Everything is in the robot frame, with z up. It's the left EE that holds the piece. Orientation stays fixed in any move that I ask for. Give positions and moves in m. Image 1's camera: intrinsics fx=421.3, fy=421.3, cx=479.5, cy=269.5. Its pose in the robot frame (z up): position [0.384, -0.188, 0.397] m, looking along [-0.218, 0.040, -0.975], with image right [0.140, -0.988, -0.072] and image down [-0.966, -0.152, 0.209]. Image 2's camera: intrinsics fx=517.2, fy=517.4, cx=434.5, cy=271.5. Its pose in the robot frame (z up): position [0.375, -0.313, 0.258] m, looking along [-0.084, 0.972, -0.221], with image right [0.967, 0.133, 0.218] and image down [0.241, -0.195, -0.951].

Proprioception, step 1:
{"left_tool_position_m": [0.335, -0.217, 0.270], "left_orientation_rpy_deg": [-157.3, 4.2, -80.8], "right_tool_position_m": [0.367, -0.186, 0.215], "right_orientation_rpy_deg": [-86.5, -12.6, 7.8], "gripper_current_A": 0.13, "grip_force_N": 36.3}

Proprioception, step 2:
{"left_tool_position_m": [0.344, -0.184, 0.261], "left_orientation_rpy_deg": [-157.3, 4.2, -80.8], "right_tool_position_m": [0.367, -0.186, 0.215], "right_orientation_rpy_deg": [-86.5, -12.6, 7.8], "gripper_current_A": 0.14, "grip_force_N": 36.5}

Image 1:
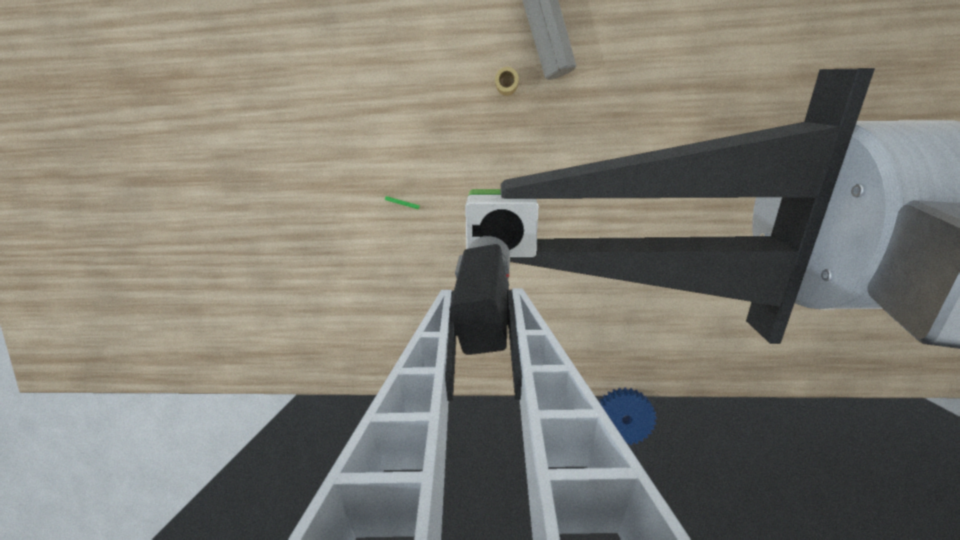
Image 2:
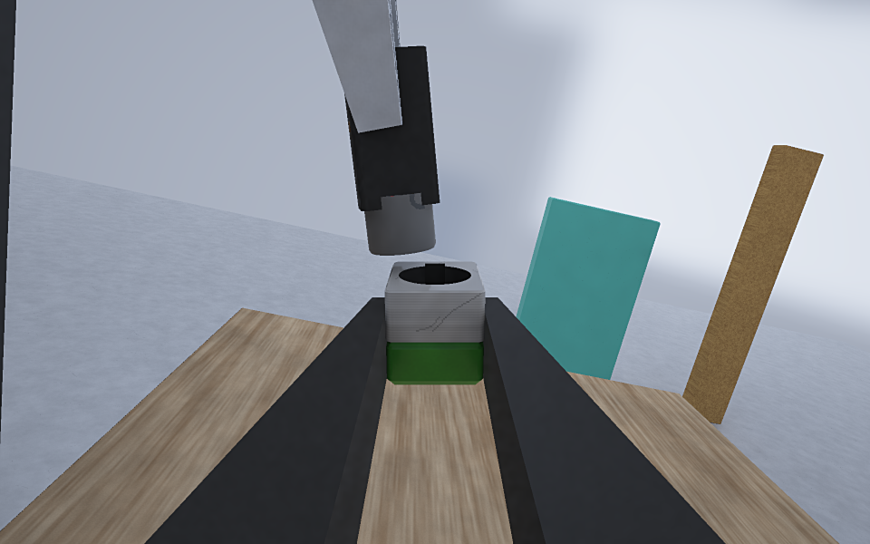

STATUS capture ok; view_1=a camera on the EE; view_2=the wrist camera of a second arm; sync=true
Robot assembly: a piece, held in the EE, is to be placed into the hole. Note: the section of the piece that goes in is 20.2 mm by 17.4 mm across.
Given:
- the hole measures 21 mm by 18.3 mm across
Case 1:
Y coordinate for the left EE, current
-0.184 m
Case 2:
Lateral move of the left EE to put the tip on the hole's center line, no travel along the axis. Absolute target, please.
[0.353, -0.188, 0.263]
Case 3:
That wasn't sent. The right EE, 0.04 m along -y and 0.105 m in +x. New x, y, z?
[0.472, -0.226, 0.215]
